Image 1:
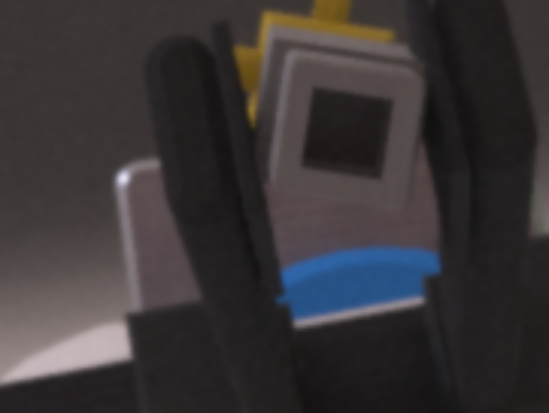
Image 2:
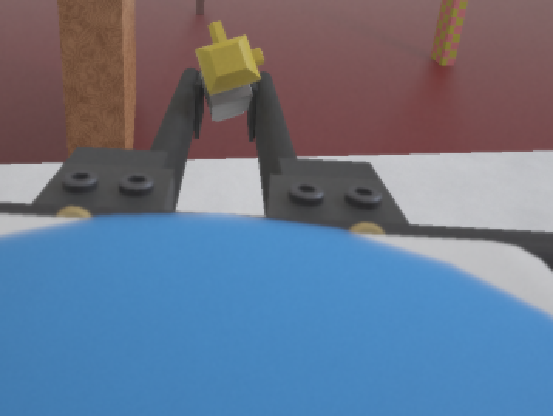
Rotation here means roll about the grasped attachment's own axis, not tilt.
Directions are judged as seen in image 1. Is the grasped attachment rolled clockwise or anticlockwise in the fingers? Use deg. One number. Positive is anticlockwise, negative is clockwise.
-20
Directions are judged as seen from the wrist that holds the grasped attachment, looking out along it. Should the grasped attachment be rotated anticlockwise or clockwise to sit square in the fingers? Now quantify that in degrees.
clockwise, 20 degrees
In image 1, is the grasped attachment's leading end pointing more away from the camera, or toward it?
toward
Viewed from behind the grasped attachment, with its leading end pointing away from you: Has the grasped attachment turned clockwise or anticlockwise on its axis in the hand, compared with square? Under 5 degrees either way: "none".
anticlockwise
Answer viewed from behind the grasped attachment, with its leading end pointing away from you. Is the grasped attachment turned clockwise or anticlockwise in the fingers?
anticlockwise
